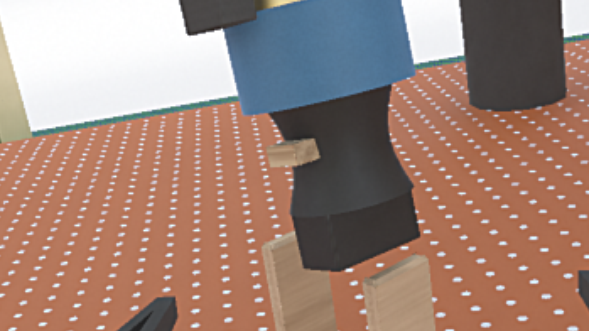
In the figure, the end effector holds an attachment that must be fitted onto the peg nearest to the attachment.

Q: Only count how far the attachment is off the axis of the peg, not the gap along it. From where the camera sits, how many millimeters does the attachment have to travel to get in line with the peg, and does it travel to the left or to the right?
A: 8.4 mm, to the right
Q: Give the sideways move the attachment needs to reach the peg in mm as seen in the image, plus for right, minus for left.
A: +8.4 mm
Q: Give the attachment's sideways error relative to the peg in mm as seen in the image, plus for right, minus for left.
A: -8.4 mm
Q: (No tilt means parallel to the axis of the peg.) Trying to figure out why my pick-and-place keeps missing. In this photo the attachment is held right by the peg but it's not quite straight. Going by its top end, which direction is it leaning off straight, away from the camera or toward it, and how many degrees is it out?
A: Away from the camera, 10°
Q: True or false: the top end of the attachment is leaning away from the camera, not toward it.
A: True
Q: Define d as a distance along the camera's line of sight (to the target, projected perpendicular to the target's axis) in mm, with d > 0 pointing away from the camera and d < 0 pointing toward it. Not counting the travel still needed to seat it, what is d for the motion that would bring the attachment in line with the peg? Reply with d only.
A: 5.8
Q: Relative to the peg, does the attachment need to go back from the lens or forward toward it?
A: Back from the lens, 5.8 mm.
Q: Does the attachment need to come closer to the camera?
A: No.
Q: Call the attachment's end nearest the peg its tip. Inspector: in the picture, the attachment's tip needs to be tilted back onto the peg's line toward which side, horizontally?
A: Left
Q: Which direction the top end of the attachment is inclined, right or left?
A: It is inclined to the left.
